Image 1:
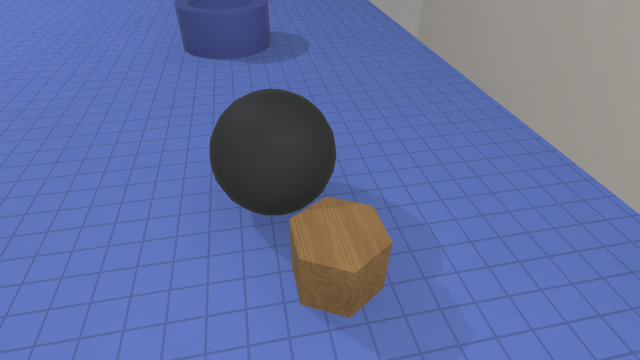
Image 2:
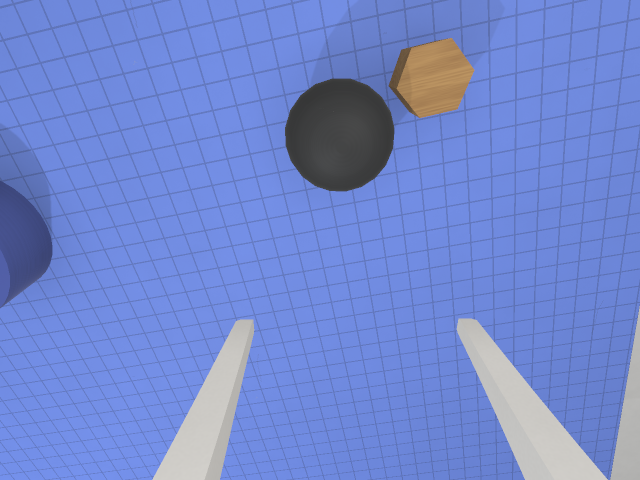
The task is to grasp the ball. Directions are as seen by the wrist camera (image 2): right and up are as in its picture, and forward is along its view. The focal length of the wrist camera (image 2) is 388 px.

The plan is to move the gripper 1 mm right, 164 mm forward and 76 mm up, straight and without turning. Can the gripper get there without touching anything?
Yes

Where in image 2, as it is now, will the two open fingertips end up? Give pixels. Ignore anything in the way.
[292, 174] and [380, 174]

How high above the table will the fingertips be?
5 mm

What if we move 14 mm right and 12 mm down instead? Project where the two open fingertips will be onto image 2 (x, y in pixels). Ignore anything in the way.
[296, 362] and [500, 362]

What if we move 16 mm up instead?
[253, 273] and [457, 272]
